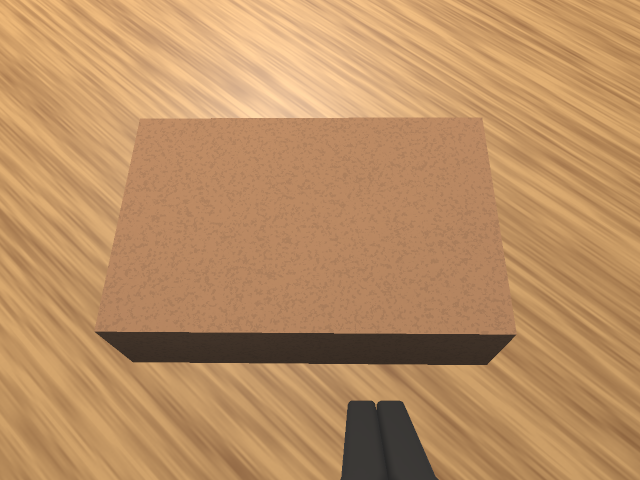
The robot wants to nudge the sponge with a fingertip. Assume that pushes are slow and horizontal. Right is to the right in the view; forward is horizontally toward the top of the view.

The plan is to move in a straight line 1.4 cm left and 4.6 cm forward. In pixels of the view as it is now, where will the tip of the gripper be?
(316, 261)

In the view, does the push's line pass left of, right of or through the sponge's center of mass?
Through it

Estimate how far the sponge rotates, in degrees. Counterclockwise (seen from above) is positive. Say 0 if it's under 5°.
0
